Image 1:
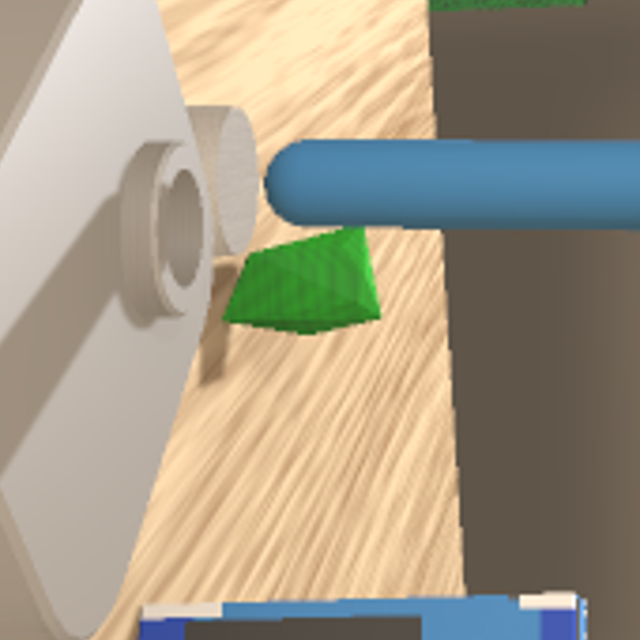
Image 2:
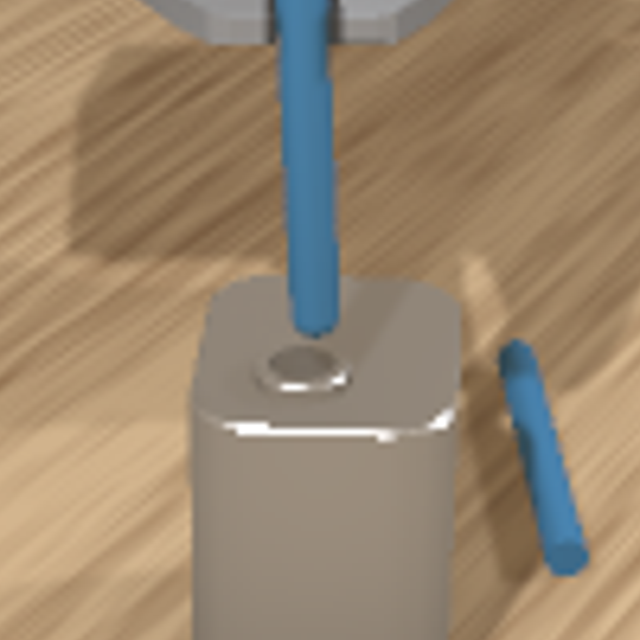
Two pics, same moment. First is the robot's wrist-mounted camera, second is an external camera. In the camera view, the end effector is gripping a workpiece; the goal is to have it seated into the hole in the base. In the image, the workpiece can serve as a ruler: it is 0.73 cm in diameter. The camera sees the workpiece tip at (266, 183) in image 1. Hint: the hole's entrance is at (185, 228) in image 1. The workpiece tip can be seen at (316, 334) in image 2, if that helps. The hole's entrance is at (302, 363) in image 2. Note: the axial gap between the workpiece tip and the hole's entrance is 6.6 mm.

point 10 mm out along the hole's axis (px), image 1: (305, 223)
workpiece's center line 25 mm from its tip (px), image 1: (568, 185)
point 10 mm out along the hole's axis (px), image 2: (303, 304)
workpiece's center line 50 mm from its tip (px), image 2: (302, 19)
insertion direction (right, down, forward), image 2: [-0.05, 0.90, 0.44]
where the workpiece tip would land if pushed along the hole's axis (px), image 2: (315, 373)
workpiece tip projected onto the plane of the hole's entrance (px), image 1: (187, 186)
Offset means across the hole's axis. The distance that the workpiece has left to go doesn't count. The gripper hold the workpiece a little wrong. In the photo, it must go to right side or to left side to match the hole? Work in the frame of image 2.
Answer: Left side
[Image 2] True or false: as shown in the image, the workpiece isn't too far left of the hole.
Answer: True
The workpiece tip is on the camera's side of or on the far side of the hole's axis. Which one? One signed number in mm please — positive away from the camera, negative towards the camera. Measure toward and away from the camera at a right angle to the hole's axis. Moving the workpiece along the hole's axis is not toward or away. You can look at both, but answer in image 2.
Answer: -2.9
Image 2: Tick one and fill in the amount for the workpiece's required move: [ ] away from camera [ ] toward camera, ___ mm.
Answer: Away from camera, 2.9 mm
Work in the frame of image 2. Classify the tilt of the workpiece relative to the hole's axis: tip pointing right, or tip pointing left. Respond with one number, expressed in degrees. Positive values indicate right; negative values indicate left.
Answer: 3
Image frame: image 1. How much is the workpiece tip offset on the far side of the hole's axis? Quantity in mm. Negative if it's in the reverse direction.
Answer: 0.6
